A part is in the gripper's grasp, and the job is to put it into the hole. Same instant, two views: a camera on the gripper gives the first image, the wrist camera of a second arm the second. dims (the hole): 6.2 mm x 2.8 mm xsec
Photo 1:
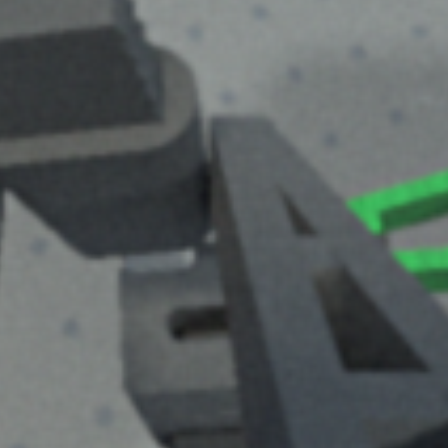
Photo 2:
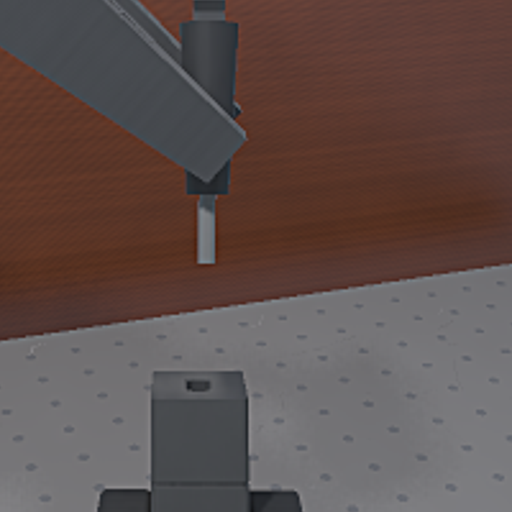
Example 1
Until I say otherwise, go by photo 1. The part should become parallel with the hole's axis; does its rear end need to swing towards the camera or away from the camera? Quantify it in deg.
2.2° towards

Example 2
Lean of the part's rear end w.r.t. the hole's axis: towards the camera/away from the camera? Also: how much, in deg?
2.2° away

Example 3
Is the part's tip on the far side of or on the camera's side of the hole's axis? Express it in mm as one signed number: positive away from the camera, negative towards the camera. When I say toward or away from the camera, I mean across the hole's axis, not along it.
2

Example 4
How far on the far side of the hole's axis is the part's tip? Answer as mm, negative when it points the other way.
2

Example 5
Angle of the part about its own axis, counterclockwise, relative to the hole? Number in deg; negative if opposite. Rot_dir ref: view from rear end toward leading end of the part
-1.2

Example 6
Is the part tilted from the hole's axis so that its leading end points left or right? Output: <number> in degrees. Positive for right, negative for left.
3.5

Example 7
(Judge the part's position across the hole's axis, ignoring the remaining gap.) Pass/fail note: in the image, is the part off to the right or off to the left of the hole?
Off to the left

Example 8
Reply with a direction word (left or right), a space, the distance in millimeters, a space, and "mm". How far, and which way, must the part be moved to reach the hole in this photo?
right 1 mm
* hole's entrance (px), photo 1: (202, 321)
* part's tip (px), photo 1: (160, 258)
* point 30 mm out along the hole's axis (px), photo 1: (159, 197)
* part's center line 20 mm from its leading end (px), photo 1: (103, 157)
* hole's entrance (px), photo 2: (198, 384)
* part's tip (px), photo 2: (206, 262)
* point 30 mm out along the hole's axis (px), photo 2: (196, 130)
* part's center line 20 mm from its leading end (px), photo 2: (208, 96)
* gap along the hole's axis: 14 mm
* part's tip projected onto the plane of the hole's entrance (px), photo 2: (207, 380)
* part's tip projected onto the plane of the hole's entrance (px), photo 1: (180, 310)
